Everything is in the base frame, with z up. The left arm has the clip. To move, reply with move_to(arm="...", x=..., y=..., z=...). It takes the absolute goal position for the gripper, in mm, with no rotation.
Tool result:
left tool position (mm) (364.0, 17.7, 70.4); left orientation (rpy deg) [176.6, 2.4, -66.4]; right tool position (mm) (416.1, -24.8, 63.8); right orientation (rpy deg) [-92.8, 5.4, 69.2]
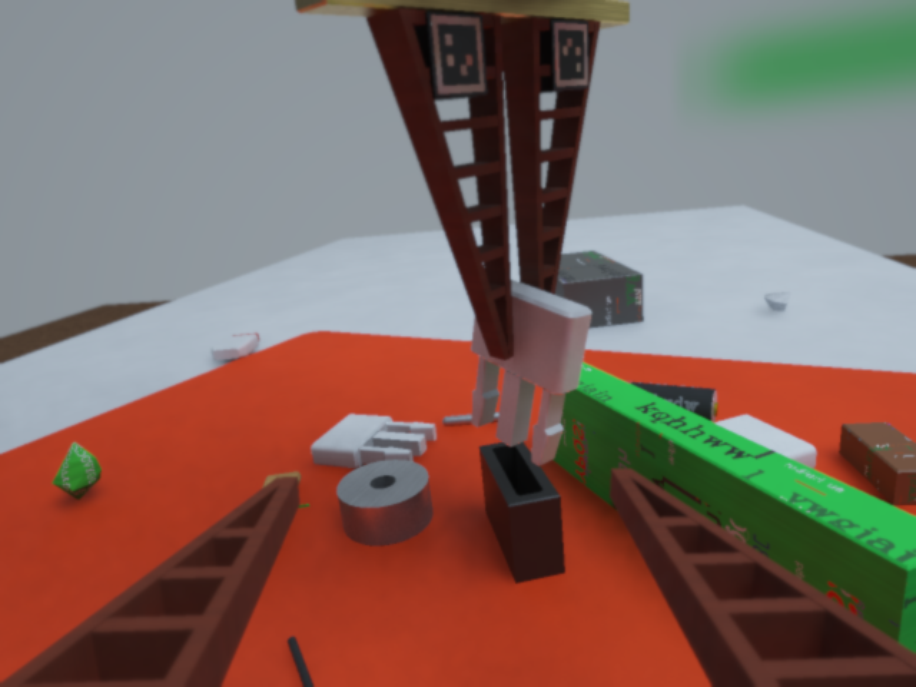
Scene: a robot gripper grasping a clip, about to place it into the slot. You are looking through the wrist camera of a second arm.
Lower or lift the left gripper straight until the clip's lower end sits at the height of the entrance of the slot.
move_to(arm="left", x=364.0, y=17.7, z=57.1)

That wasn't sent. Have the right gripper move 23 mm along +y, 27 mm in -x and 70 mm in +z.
move_to(arm="right", x=389.1, y=-1.8, z=133.8)

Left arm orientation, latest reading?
[176.6, 2.4, -66.4]
